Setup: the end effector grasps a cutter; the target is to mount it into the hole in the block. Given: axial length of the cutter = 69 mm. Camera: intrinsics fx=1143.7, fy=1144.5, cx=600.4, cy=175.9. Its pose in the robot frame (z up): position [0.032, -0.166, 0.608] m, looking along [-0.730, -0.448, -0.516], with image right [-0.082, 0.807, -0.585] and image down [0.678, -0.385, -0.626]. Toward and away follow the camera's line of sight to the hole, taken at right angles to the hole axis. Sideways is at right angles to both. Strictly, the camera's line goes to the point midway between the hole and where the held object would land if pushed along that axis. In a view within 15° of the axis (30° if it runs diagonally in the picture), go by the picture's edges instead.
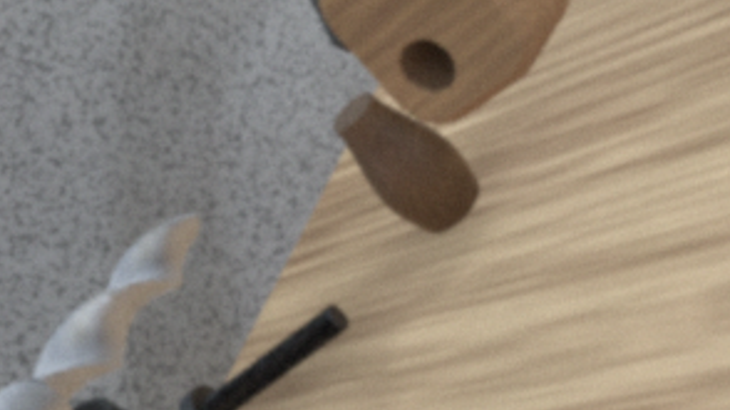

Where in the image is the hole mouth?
[427, 67]
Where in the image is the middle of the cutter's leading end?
[180, 237]
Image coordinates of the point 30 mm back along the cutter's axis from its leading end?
[75, 366]
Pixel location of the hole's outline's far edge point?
[411, 85]
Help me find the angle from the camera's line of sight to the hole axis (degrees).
33°
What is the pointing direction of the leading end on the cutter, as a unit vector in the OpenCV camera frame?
[-0.01, -0.36, 0.93]
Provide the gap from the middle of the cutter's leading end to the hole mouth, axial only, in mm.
47.5 mm
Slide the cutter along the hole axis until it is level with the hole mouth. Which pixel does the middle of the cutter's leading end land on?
[342, 65]
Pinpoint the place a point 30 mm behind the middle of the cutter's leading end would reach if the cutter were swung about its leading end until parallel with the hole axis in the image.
[18, 408]
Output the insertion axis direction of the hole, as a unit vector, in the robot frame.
[-0.97, 0.00, -0.24]
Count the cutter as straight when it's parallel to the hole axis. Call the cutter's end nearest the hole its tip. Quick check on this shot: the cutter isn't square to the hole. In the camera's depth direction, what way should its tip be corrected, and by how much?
Toward the camera, 17°
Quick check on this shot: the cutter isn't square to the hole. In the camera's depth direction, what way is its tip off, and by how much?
Away from the camera, 17°
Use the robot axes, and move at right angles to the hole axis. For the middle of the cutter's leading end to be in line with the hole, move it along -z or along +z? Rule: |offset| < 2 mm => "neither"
-z
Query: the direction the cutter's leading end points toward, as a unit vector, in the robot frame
[-0.92, -0.29, -0.25]
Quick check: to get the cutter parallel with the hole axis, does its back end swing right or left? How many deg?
Left, 3°
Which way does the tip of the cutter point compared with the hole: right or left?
Left
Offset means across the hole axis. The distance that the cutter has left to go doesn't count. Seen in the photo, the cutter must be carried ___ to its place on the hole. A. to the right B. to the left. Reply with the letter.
A
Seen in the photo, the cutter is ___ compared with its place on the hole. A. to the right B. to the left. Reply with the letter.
B
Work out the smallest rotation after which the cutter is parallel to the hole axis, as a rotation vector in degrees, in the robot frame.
[4, 1, -16]
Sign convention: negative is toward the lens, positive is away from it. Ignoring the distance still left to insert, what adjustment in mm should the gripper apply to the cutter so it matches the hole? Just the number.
-9.9
